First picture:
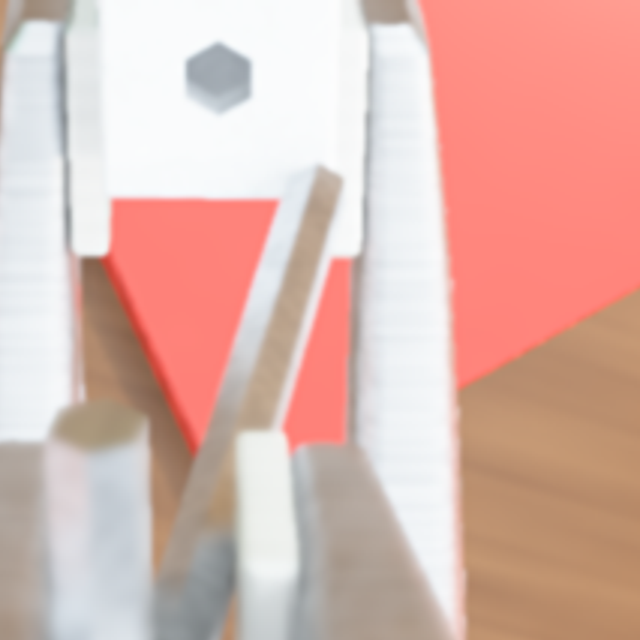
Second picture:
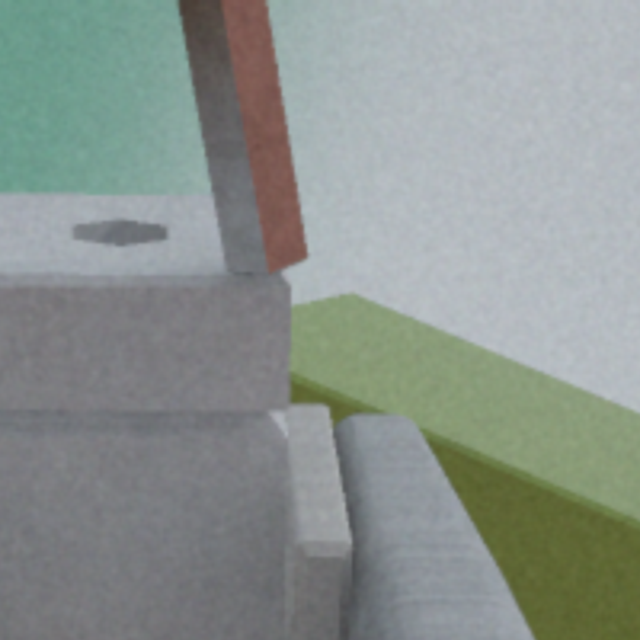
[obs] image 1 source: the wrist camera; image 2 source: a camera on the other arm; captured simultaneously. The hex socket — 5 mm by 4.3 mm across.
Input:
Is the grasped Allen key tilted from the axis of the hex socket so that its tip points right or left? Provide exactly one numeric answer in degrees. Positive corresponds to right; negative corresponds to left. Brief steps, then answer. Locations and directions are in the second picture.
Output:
Tip at [267, 258]
10 mm back along its center line: [228, 34]
If it were straight, that would be at [271, 19]
The difference has a component of 44.1 px left
At about 24.48 px/mm, that's 44.1 / 24.48 = 1.8 mm
Its back end leans asin(1.8 / 10) = 10° that way, so its tip points right
Answer: 10
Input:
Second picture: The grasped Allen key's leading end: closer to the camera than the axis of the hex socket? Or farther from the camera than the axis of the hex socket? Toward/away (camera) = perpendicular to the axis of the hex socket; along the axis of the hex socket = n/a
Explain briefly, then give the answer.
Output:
The second picture: tip at [267, 258], hex socket at [120, 232]
The first picture: tip at [318, 187], hex socket at [218, 79]
Let g be the gap along the axis, d the offset away from the second picture's camera, and s the offset to the right in the second picture
s ≈ 6.4 mm
In the second picture it looks -1.1 mm out along the axis: 0.97 g + 0.24 d - 0.01 s = -1.1
In the first picture it looks 6.9 mm out along the axis: 0.26 g - 0.96 d + 0.07 s = 6.9
Solving: g = 0.6 mm, d = -6.6 mm
Answer: closer
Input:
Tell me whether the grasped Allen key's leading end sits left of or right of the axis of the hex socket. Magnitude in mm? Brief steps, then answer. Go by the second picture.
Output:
Tip at [267, 258], hex socket at [120, 232]
Gap along the axis ≈ 0.6 mm
Pushed straight in, it lands at [266, 272]
Its miss has a component of 146.8 px right
Scale that way ≈ 22.81 px/mm
Offset = 146.8 / 22.81 = 6.4 mm
Answer: right, 6.4 mm
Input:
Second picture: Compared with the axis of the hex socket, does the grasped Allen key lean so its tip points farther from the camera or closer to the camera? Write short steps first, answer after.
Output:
If it were straight, the grasped Allen key would be seen about 75° from end-on
It's seen about 65° from end-on
Its back end leans 75 - 65 = 10° closer to the camera, so its tip points farther from the camera
Answer: farther
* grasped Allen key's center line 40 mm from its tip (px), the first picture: [205, 554]
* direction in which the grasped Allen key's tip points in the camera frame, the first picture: [0.14, -0.62, 0.77]
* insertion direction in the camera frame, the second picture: [-0.02, 0.91, 0.42]
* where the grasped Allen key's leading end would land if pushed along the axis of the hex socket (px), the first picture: [317, 185]
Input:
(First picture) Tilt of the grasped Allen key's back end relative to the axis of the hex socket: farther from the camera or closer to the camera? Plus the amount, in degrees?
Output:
farther, 9°
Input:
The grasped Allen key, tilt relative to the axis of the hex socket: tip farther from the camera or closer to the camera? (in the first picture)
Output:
closer
